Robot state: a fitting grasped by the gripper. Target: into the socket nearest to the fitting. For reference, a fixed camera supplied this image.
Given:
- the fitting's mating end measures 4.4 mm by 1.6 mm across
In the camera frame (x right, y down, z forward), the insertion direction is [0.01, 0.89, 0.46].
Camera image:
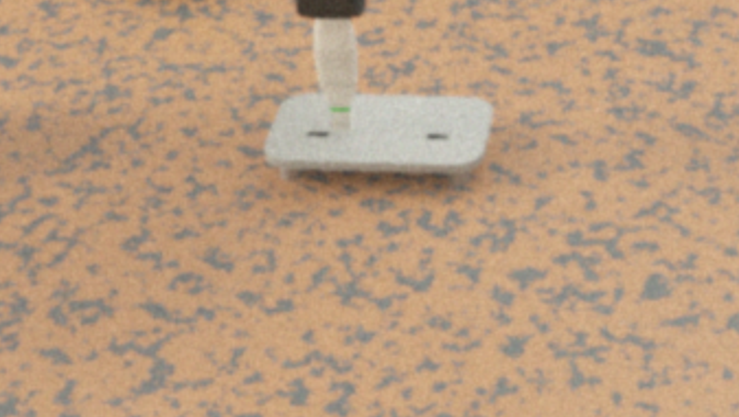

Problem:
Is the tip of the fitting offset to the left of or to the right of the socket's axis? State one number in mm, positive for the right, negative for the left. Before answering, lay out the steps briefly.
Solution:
Bottom at [342, 129], socket at [317, 133]
Gap along the axis ≈ 0.2 mm
Pushed straight in, it lands at [342, 129]
Its miss has a component of 24.9 px to the right
Scale that way ≈ 4.61 px/mm
Offset = 24.9 / 4.61 = 5.4 mm
=> 5.4
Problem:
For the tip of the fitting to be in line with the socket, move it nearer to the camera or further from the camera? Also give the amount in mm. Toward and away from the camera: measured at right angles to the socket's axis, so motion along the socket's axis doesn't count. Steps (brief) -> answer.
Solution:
Bottom at [342, 129], socket at [317, 133]
Gap along the axis ≈ 0.2 mm
Pushed straight in, it lands at [342, 129]
Its miss has a component of 2.0 px further from the camera
Scale that way ≈ 2.38 px/mm
Offset = 2.0 / 2.38 = 0.8 mm
=> 0.8 mm nearer
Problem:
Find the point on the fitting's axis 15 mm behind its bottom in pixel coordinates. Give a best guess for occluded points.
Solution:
[337, 69]
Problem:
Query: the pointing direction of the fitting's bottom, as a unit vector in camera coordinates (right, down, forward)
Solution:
[0.01, 0.89, 0.46]
